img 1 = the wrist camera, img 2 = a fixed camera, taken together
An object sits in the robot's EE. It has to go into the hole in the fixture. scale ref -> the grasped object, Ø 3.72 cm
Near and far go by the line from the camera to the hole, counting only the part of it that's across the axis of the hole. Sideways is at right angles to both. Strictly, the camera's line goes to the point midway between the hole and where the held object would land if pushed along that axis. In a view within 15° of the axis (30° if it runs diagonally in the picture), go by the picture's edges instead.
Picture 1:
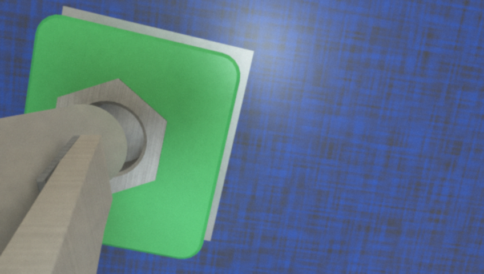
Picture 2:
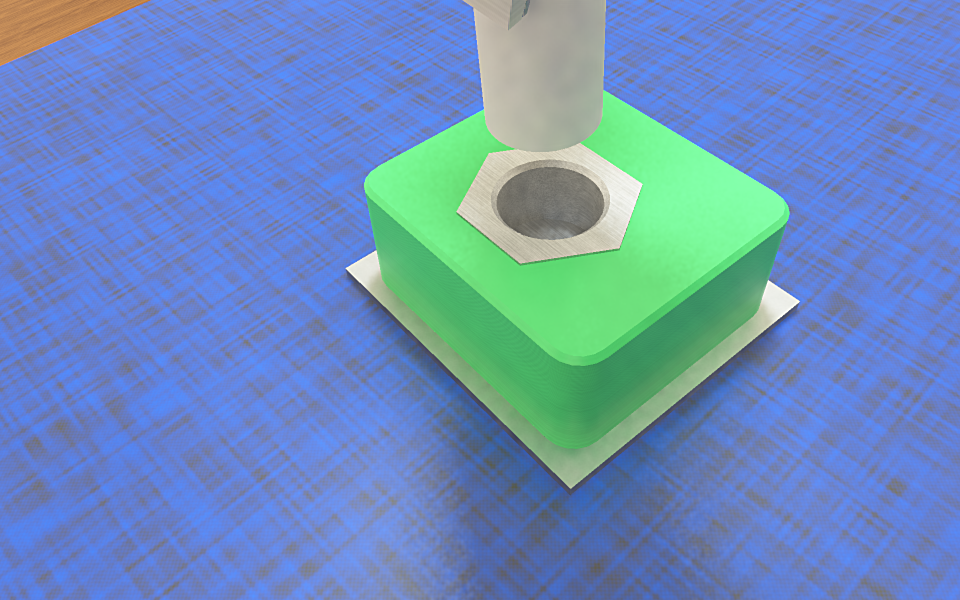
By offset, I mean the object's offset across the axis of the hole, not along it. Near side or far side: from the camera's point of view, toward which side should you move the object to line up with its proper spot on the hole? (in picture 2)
Near side

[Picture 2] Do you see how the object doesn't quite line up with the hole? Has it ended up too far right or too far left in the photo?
It's ended up too far left.

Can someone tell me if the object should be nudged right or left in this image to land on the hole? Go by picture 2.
It should be nudged right.

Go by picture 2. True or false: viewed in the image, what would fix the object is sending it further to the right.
True

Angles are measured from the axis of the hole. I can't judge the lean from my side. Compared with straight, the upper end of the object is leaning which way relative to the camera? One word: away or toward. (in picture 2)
toward

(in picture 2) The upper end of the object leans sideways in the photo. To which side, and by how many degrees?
Left, 3°

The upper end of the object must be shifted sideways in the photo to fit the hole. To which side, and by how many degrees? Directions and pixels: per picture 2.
Right, 3°

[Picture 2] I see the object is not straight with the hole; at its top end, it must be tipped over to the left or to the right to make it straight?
It must be tipped to the right.
